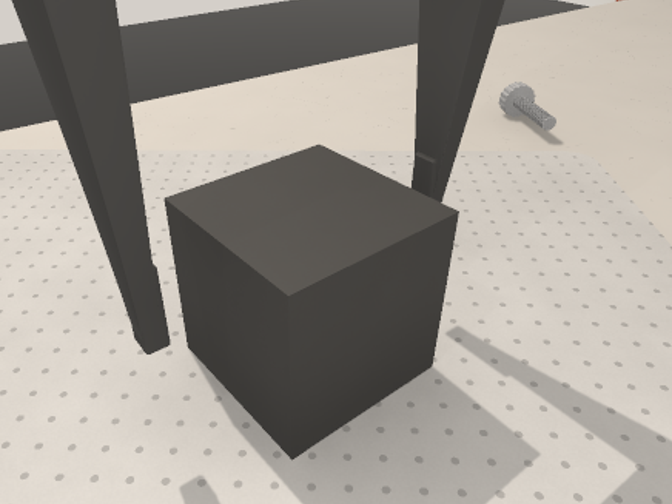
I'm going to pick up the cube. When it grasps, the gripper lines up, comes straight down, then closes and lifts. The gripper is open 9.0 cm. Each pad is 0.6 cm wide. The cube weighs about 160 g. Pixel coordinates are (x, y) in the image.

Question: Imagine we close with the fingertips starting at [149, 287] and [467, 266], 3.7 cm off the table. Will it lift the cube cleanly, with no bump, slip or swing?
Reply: Yes
